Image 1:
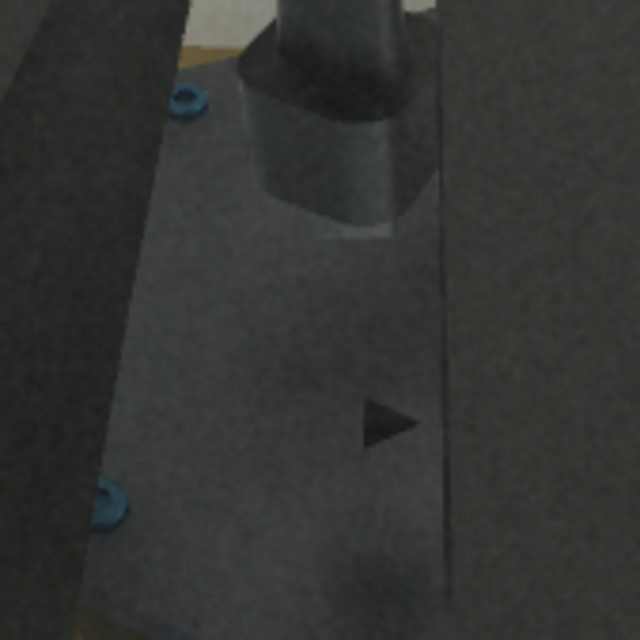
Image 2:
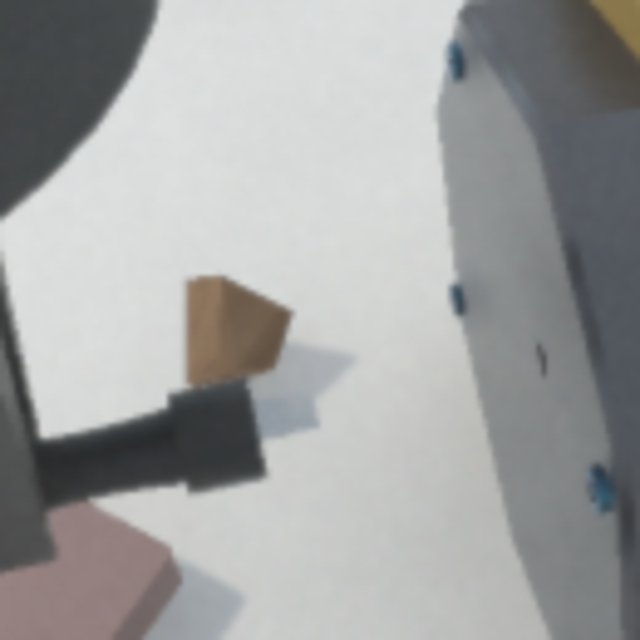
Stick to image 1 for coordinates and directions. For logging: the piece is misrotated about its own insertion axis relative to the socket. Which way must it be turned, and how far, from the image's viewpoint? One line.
counterclockwise 27 degrees

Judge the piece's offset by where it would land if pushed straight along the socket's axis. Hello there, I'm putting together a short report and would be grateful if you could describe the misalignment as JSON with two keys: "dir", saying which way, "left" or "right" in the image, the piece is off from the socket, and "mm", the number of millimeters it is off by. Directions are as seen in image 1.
{"dir": "left", "mm": 1.3}

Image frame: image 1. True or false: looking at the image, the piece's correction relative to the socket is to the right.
True

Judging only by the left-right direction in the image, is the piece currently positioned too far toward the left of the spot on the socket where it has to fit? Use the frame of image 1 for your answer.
Yes
